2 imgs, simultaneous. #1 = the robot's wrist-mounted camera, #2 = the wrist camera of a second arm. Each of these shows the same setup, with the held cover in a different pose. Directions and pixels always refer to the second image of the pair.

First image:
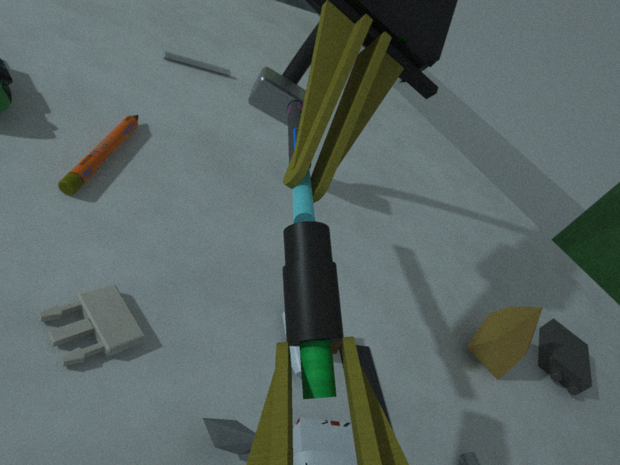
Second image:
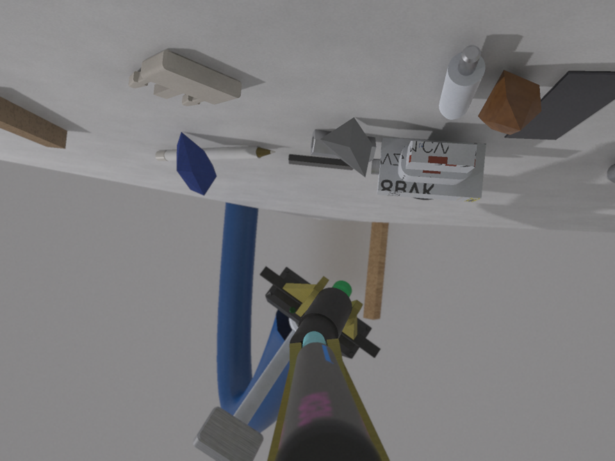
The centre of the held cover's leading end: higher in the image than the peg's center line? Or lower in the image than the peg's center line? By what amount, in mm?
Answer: lower, 4.5 mm
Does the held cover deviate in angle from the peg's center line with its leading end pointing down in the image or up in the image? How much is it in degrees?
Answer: down, 27°
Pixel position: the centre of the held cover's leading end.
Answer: x=307, y=349
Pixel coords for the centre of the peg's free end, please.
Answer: x=314, y=342
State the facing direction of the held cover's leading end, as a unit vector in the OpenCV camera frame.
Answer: [-0.33, 0.33, -0.89]

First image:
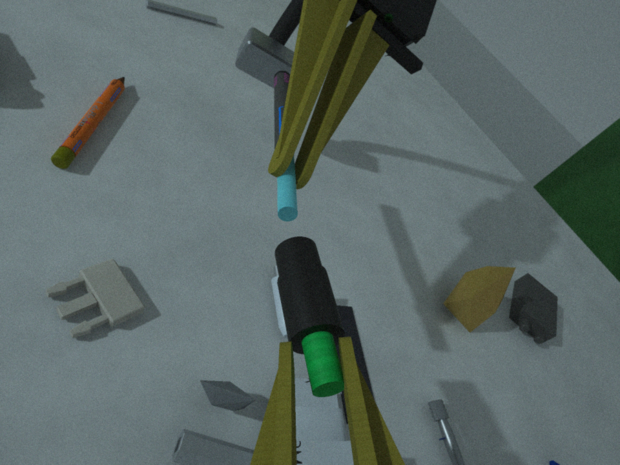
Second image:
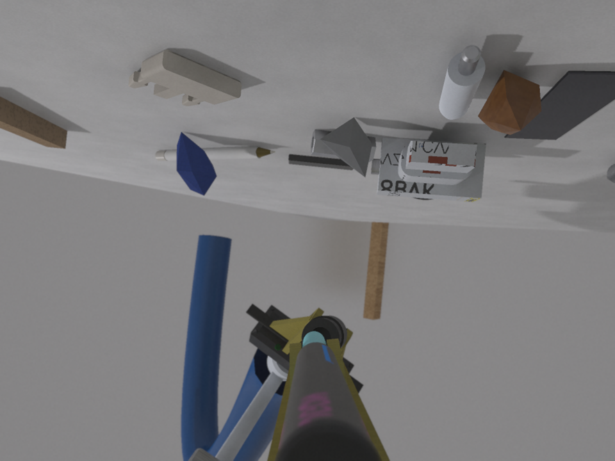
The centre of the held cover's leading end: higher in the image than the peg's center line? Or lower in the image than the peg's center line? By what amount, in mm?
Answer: lower, 0.1 mm
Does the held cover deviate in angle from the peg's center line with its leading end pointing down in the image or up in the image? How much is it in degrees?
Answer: up, 2°
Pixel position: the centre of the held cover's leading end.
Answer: x=320, y=337
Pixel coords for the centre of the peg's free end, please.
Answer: x=314, y=342
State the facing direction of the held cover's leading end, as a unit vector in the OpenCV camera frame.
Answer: [-0.15, -0.18, -0.97]

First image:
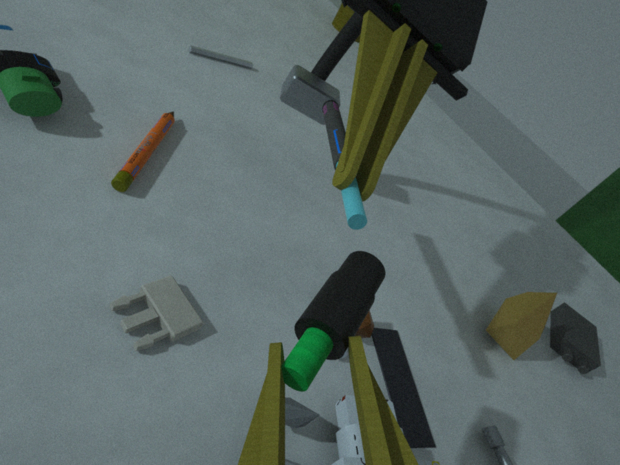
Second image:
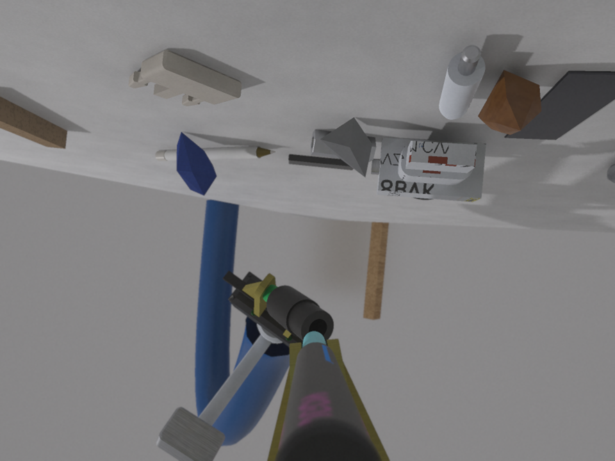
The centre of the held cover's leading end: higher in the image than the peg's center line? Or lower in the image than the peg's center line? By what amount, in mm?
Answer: higher, 3.5 mm
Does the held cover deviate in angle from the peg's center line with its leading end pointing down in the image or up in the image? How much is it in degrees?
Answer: down, 16°
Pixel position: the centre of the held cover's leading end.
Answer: x=318, y=328
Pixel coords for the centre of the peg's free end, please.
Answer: x=314, y=342
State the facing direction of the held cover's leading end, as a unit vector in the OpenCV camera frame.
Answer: [0.44, 0.16, -0.88]
